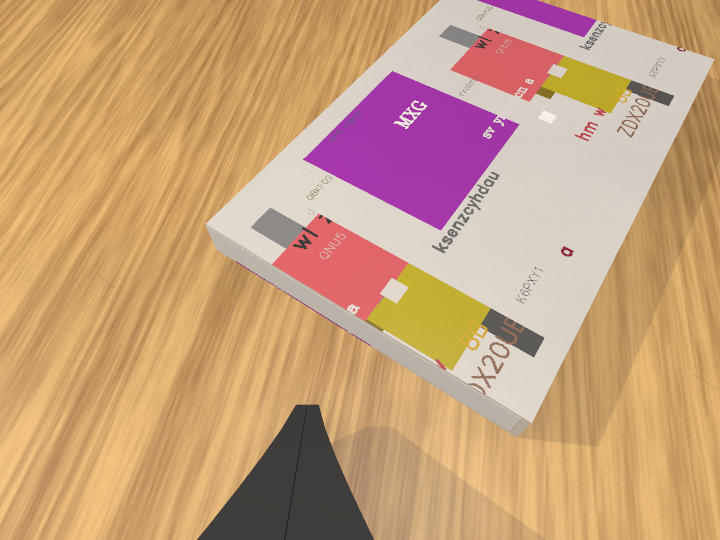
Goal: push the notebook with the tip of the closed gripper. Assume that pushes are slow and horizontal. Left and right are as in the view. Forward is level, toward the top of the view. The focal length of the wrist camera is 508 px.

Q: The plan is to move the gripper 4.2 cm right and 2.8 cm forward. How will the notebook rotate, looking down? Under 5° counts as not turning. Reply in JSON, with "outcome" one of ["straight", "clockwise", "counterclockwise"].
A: {"outcome": "counterclockwise"}

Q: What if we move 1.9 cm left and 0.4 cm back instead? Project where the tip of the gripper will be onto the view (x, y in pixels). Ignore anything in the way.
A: (219, 440)

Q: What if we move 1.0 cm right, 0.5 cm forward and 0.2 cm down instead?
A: (355, 402)
